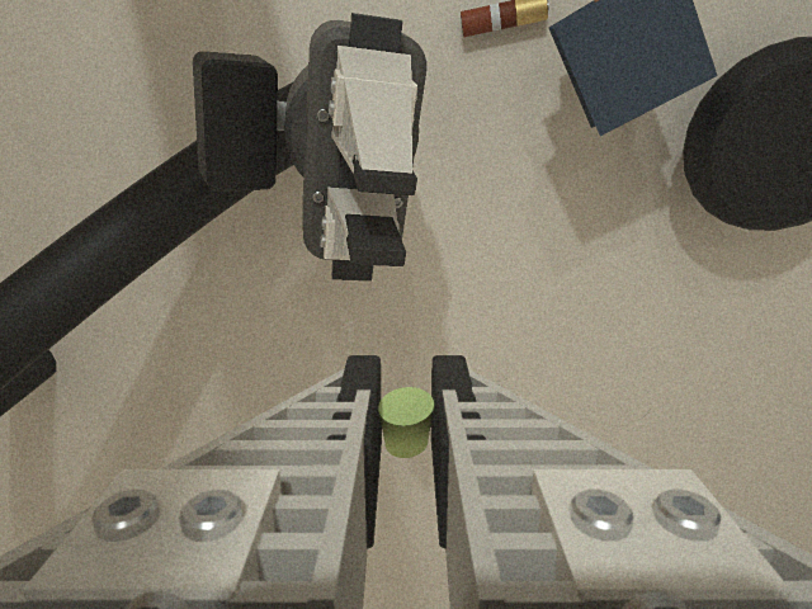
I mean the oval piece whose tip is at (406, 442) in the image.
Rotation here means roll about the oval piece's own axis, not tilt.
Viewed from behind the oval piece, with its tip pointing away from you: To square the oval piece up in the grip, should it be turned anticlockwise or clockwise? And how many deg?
clockwise, 8 degrees
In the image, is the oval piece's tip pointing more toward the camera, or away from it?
away
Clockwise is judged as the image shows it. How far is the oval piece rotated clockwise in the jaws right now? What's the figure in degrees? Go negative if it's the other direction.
-8
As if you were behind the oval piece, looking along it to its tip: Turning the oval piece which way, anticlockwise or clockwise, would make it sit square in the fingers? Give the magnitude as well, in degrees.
clockwise, 8 degrees
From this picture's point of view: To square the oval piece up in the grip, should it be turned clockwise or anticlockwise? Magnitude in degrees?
clockwise, 8 degrees
